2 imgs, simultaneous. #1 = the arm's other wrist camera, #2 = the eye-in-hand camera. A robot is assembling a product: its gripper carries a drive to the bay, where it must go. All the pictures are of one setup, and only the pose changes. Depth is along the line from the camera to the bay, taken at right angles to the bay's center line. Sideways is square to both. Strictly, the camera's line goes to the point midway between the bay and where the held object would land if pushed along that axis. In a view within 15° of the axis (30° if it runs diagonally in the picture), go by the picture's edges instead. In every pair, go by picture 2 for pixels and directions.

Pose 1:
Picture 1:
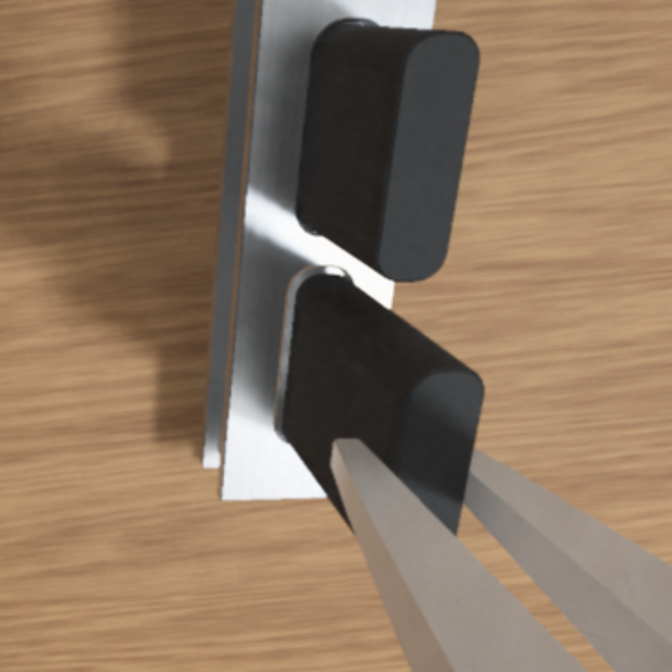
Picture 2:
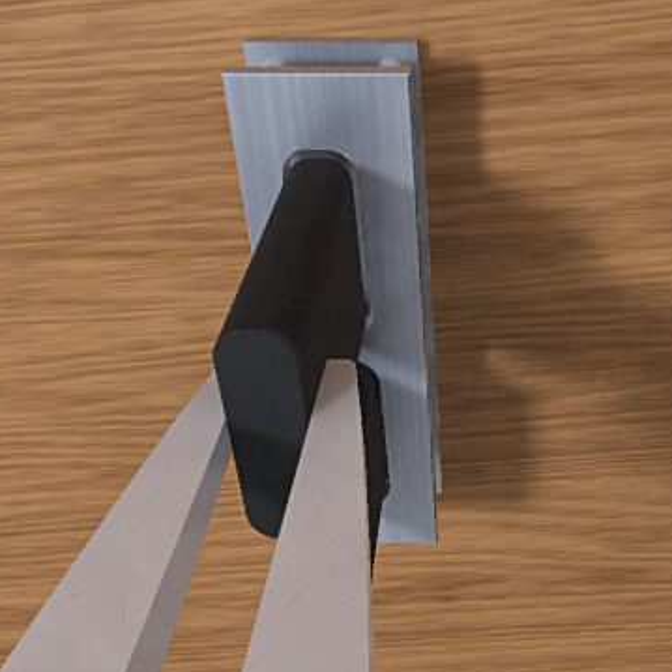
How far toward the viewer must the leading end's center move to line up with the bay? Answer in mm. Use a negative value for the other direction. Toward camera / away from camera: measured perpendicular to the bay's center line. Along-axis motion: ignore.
0.0
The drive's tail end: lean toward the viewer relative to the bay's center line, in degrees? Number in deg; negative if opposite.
0

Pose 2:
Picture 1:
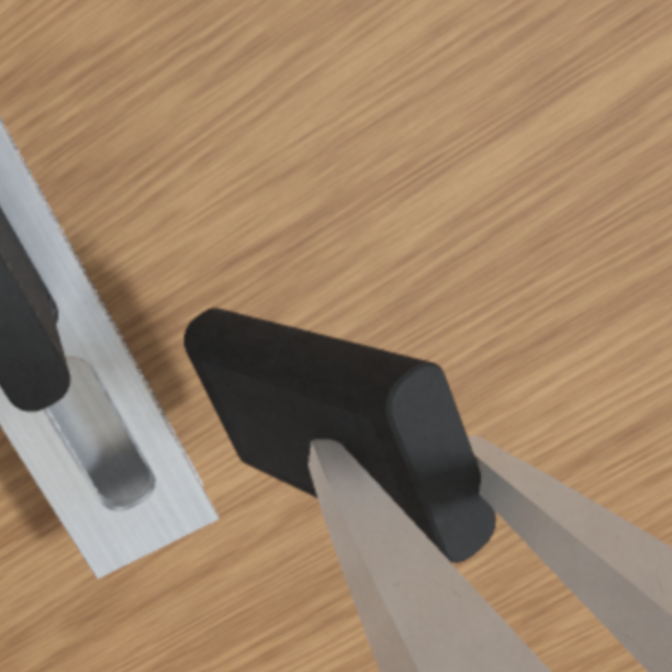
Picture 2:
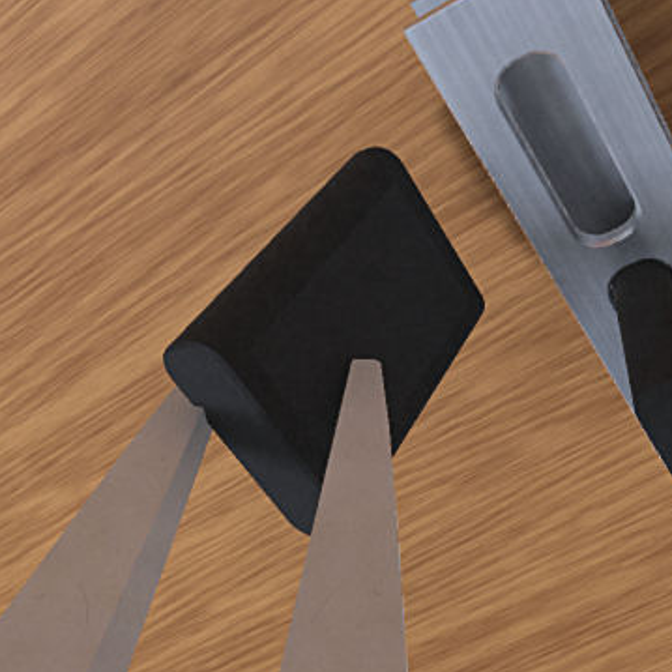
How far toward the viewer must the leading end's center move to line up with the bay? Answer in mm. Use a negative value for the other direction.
+14.2
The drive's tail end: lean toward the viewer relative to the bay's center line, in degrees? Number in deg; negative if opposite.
-7

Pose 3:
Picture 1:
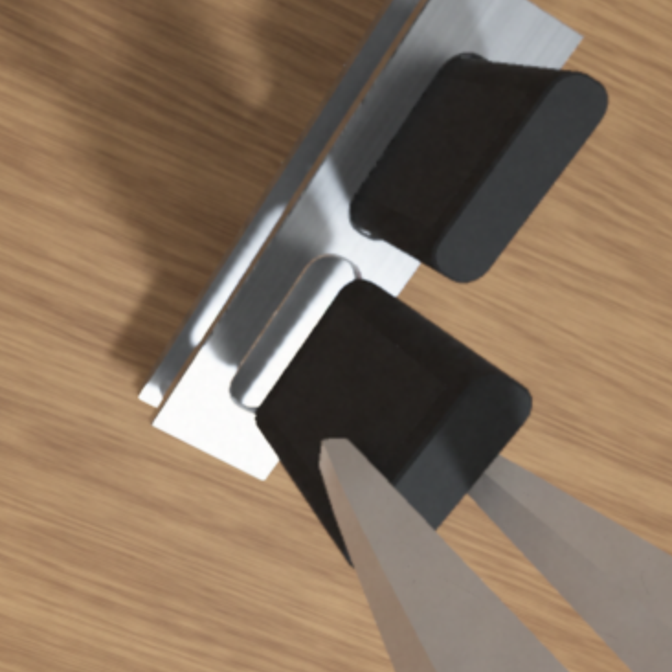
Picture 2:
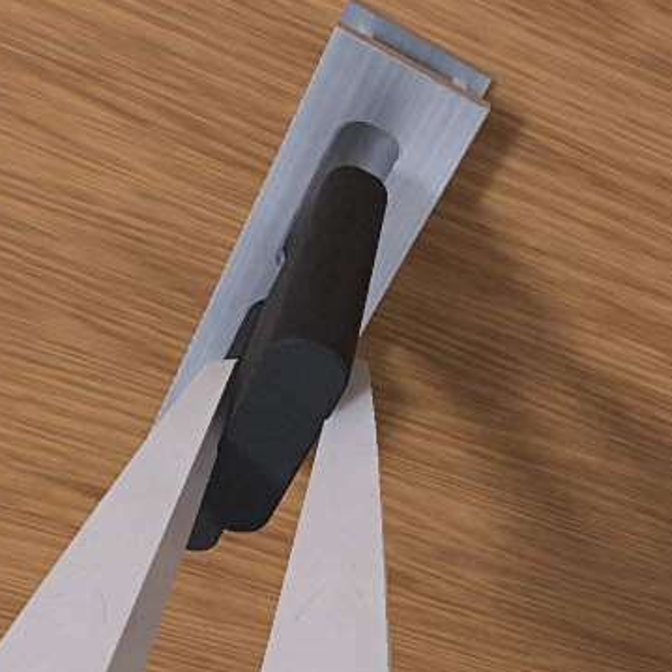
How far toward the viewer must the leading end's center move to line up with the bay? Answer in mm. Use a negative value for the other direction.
+0.4
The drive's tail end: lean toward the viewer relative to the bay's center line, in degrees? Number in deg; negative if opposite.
0

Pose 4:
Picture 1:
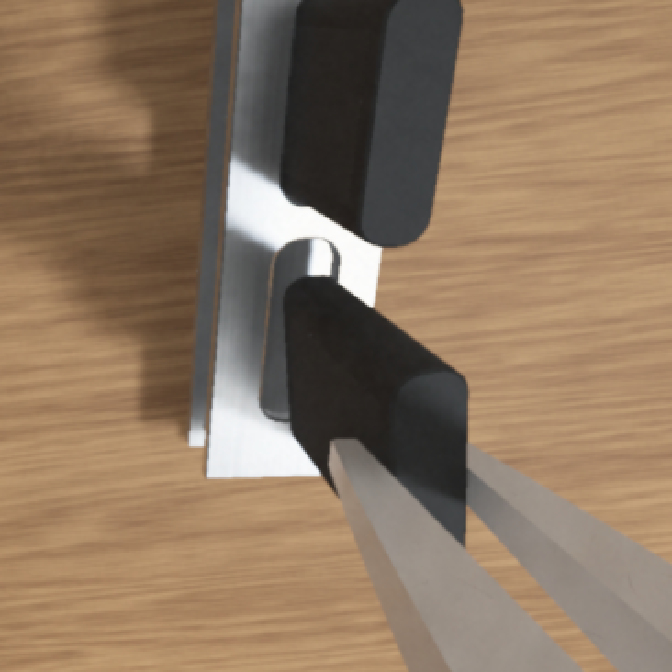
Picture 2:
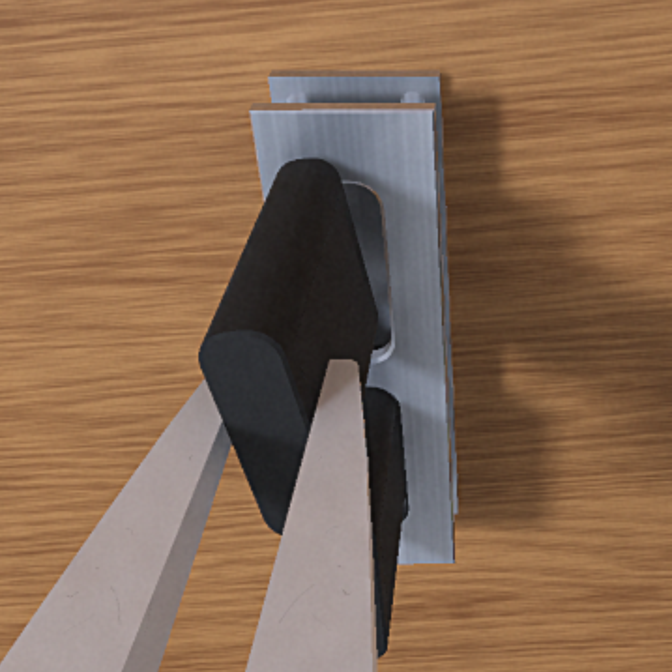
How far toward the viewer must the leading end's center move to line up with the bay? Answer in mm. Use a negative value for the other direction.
-5.0
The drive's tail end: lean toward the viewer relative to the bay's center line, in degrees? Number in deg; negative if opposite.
0
